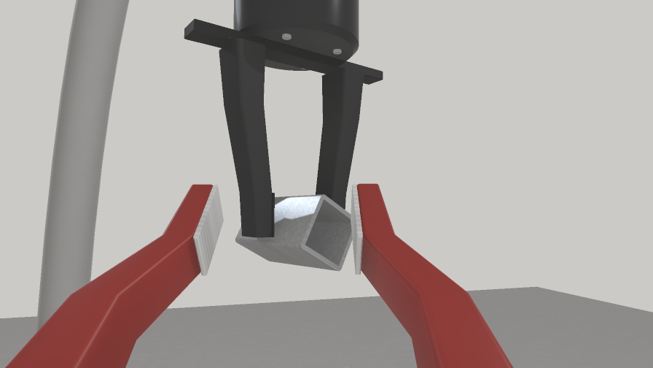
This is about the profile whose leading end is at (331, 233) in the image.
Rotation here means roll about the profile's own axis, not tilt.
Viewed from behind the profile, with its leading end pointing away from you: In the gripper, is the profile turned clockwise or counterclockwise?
counterclockwise

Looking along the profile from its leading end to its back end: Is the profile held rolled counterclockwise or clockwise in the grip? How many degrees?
clockwise, 28°

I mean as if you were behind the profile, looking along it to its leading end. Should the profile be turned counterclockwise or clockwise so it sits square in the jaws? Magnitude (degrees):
clockwise, 28°
